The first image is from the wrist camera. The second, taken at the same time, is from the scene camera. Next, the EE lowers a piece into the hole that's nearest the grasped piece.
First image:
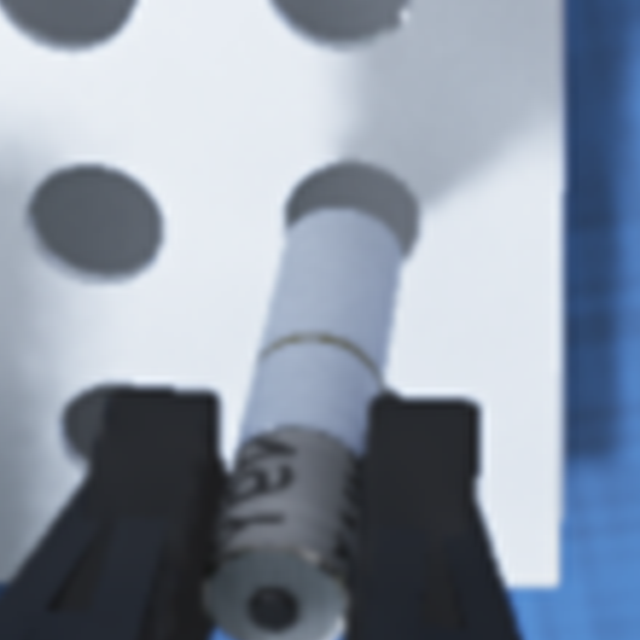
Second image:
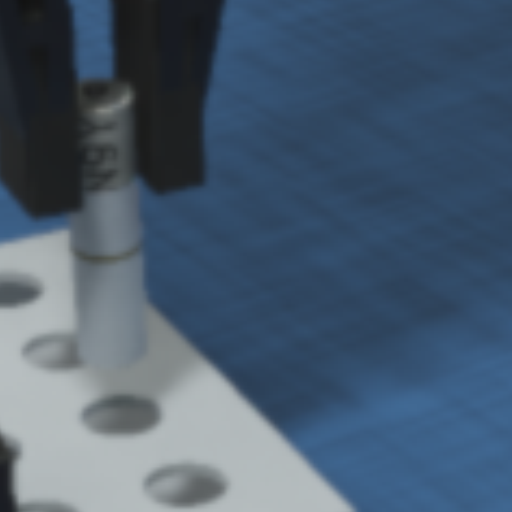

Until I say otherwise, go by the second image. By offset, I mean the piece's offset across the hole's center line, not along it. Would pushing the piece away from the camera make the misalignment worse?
Yes
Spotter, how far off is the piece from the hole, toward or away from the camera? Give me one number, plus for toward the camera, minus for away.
-2.0 mm
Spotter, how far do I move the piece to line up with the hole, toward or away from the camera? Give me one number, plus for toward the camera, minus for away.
+2.0 mm
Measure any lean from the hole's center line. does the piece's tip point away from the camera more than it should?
yes
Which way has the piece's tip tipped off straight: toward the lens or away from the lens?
Away from the lens, by 3°.
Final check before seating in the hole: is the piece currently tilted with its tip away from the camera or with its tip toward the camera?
It is tilted with its tip 3° away from the camera.
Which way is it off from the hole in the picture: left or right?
Left
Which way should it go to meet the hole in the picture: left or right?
Right
